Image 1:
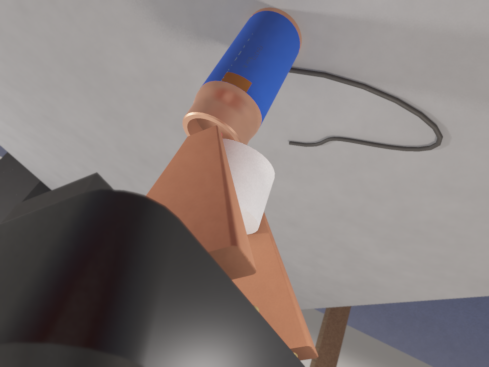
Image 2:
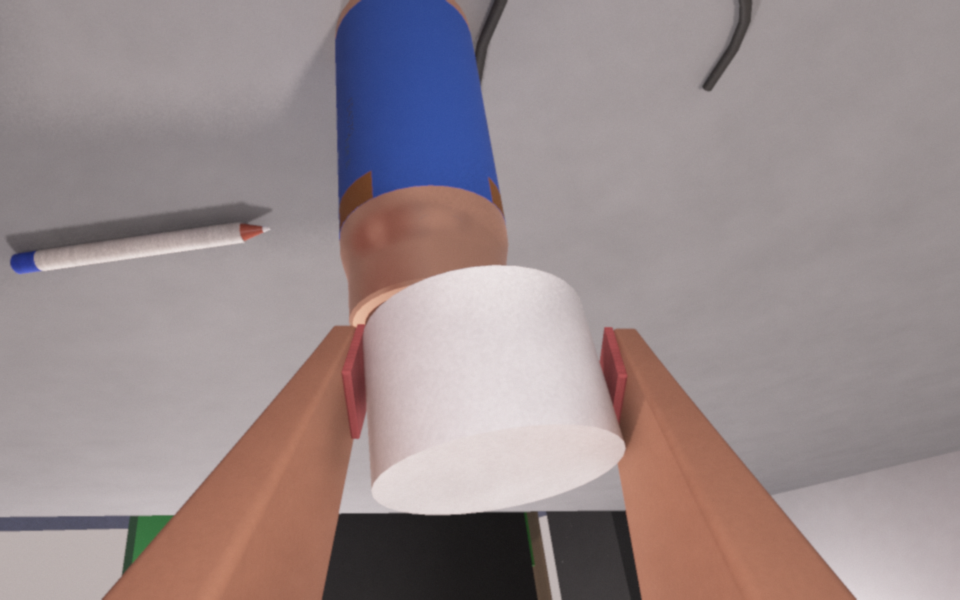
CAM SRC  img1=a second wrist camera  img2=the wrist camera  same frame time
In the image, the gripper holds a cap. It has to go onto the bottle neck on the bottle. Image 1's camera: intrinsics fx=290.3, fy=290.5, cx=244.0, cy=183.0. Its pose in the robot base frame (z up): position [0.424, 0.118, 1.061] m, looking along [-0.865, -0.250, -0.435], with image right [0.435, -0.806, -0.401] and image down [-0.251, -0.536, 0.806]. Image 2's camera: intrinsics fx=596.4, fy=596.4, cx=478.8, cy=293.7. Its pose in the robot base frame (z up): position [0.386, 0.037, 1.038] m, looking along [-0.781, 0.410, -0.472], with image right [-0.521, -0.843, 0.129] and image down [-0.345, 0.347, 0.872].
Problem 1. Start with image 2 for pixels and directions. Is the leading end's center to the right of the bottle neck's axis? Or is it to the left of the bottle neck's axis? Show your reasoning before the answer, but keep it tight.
Leading end at (474, 331), bottle neck at (432, 321)
Gap along the axis ≈ 12.1 mm
Pushed straight on, it lands at (466, 279)
Its miss has a component of 38.6 px to the right
Scale that way ≈ 4.54 px/mm
Offset = 38.6 / 4.54 = 8.5 mm
Answer: right

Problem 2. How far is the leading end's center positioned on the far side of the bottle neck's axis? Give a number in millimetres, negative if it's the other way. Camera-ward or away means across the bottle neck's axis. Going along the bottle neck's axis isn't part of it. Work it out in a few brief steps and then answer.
Image 2: leading end at (474, 331), bottle neck at (432, 321)
Image 1: leading end at (234, 165), bottle neck at (212, 138)
Let g be the gap along the axis, d the offset away from image 2's camera, and s the offset to the right in image 2
s ≈ 8.5 mm
In image 2 it looks 2.9 mm out along the axis: 0.9 g + 0.44 d - 0.01 s = 2.9
In image 1 it looks 17.4 mm across the axis (right is positive): -0.59 d + 0.81 s = 17.4
Solving: g = 12.0 mm, d = -17.8 mm
Answer: -17.8

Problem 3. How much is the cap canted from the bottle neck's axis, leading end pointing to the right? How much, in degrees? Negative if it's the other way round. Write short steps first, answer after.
Leading end at (474, 331)
20 mm back along its center line: (491, 426)
If it were straight, that would be at (487, 430)
The difference has a component of 3.5 px to the right
At about 5.51 px/mm, that's 3.5 / 5.51 = 0.6 mm
Its rear end leans asin(0.6 / 20) = 2° that way, so its leading end points to the left
Answer: -2

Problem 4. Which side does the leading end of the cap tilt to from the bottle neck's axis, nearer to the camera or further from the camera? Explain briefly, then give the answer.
If it were straight, the cap would be seen about 65° from end-on
It's seen about 60° from end-on
Its rear end leans 65 - 60 = 5° nearer to the camera, so its leading end points further from the camera
Answer: further
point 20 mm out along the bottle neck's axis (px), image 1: (195, 166)
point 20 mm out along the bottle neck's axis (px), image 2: (441, 403)
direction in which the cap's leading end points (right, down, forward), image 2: [-0.16, -0.82, 0.55]
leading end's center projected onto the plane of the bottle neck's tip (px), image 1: (244, 148)

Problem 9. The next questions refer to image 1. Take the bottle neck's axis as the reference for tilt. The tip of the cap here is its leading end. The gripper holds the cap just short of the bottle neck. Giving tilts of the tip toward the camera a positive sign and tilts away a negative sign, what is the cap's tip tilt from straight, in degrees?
-3°

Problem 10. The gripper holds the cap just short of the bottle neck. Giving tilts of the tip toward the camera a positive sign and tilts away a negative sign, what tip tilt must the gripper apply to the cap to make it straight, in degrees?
+3°
